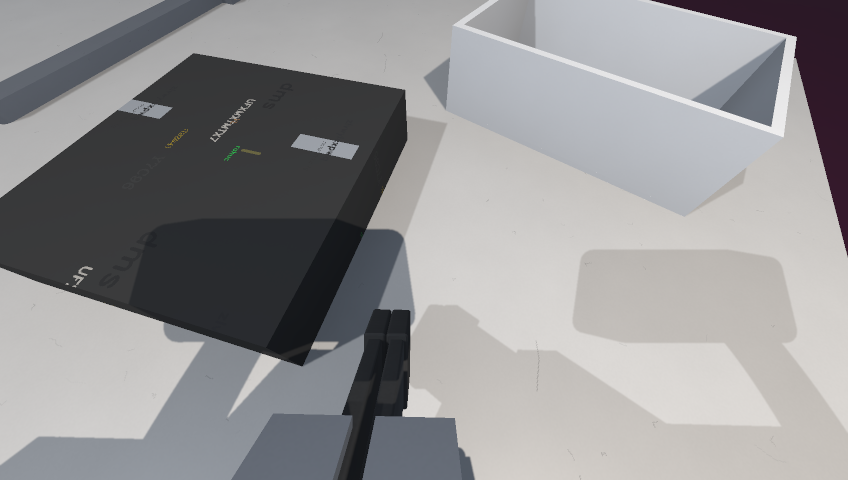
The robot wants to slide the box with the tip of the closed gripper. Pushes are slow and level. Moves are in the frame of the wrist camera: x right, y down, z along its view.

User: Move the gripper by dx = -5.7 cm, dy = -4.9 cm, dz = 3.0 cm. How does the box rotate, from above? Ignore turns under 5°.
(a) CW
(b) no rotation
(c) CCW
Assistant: b
